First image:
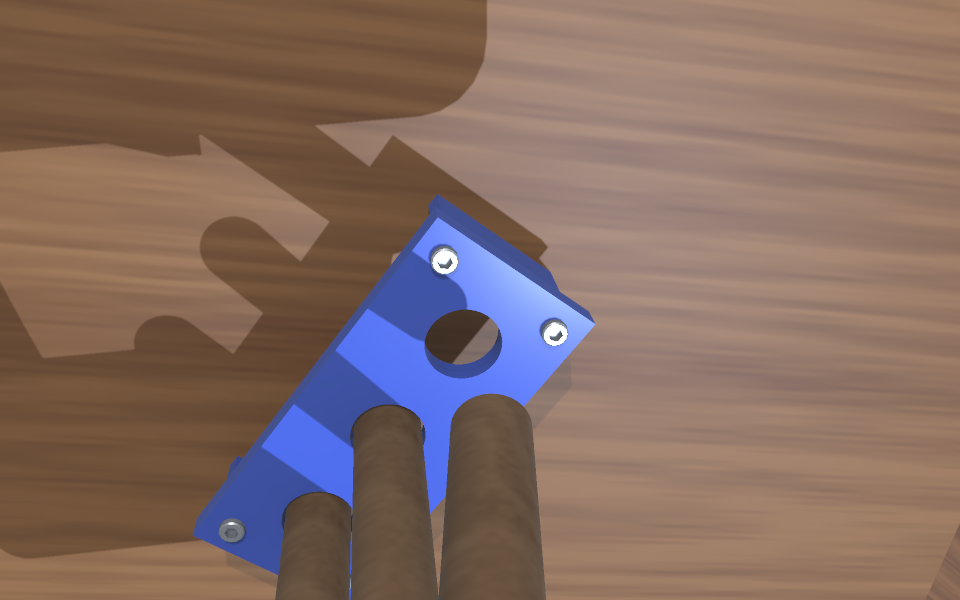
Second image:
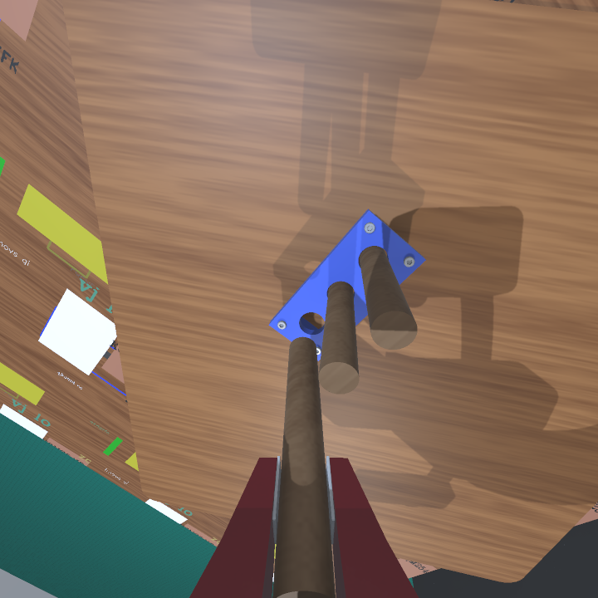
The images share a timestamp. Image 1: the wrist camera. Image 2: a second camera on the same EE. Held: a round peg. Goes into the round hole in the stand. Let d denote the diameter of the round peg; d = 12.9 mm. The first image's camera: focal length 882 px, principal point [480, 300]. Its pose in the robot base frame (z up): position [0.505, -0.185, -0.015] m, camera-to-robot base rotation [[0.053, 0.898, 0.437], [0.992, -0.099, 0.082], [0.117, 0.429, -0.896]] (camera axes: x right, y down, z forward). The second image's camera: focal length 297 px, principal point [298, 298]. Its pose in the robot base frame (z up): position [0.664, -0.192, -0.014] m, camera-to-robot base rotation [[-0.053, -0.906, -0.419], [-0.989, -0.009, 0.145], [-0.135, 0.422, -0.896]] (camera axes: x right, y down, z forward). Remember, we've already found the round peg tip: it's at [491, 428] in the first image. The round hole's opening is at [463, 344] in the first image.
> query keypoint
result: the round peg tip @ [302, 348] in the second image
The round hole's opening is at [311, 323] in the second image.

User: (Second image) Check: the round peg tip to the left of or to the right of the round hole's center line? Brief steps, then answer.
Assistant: Leading end at [302, 348], round hole at [311, 323]
Gap along the axis ≈ 25.8 mm
Pushed straight in, it lands at [308, 321]
Its miss has a component of 3.6 px to the left
Scale that way ≈ 1.82 px/mm
Offset = 3.6 / 1.82 = 2.0 mm
Answer: Left

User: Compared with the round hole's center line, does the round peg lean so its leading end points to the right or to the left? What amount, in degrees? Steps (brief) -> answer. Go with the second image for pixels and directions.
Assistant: Leading end at [302, 348]
50 mm back along its center line: [303, 439]
If it were straight, that would be at [283, 437]
The difference has a component of 19.6 px to the right
At about 3.14 px/mm, that's 19.6 / 3.14 = 6.2 mm
Its back end leans asin(6.2 / 50) = 7° that way, so its leading end points to the left
Answer: Left, 7 degrees

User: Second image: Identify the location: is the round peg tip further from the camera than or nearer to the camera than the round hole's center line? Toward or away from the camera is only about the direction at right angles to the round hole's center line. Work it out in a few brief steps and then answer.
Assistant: The second image: leading end at [302, 348], round hole at [311, 323]
The first image: leading end at [491, 428], round hole at [463, 344]
Let g be the gap along the axis, d the offset away from the second image's camera, and s the offset to the right in the second image
s ≈ -2.0 mm
In the second image it looks 12.2 mm out along the axis: 0.51 g + 0.86 d + 0.01 s = 12.2
In the first image it looks 13.8 mm out along the axis: 0.48 g - 0.83 d - 0.29 s = 13.8
Solving: g = 25.7 mm, d = -1.0 mm
Answer: Nearer
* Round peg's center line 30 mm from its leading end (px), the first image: [492, 562]
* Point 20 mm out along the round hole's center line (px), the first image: [475, 403]
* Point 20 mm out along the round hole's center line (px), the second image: [308, 344]
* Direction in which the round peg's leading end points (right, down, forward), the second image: [0.01, -0.43, 0.90]
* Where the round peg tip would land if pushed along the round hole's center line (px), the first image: [473, 349]

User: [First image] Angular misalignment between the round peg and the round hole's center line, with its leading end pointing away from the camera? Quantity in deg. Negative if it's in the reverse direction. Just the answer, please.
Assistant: 2

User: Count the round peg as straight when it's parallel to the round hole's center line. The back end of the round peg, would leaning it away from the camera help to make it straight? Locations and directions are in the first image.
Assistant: Yes
